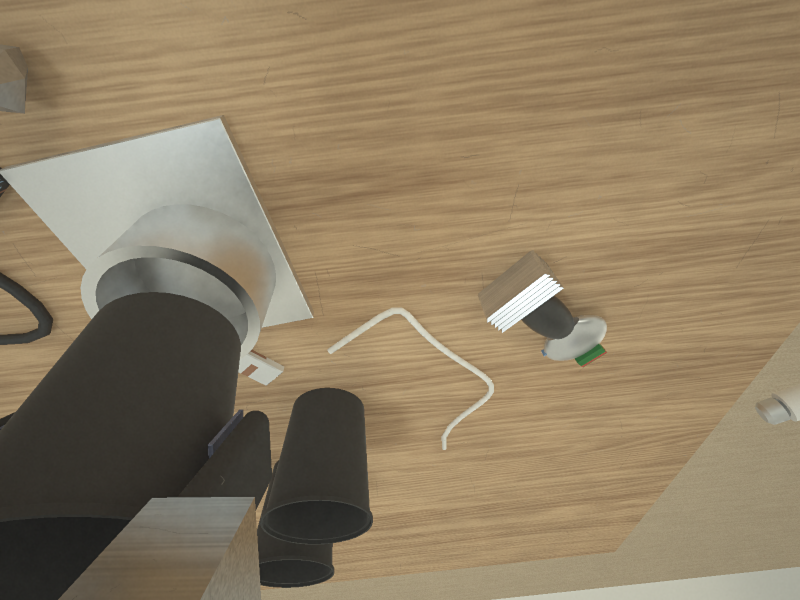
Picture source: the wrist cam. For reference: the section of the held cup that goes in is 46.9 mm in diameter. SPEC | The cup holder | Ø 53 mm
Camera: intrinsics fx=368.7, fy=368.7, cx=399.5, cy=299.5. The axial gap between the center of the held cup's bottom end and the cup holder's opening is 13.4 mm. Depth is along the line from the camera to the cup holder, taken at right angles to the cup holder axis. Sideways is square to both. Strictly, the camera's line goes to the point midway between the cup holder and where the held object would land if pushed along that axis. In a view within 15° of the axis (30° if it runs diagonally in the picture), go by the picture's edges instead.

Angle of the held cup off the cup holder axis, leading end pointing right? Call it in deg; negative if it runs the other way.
-5
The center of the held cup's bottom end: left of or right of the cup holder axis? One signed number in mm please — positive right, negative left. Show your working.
Leading end at [170, 344], cup holder at [175, 316]
Gap along the axis ≈ 13.4 mm
Pushed straight in, it lands at [184, 319]
Its miss has a component of 9.6 px right
Scale that way ≈ 2.92 px/mm
Offset = 9.6 / 2.92 = 3.3 mm
Answer: 3.3
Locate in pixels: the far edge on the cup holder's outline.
[153, 354]
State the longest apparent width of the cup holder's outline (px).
158
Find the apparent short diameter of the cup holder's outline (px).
97
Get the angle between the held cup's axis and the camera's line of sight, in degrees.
47
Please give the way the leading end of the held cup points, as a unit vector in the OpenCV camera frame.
[-0.18, -0.62, 0.76]
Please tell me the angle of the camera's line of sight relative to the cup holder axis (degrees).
48
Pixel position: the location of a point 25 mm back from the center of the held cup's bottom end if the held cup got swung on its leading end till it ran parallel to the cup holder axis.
[136, 403]
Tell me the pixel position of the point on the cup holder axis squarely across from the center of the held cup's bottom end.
[160, 341]
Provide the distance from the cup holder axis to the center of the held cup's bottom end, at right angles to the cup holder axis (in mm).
3.3
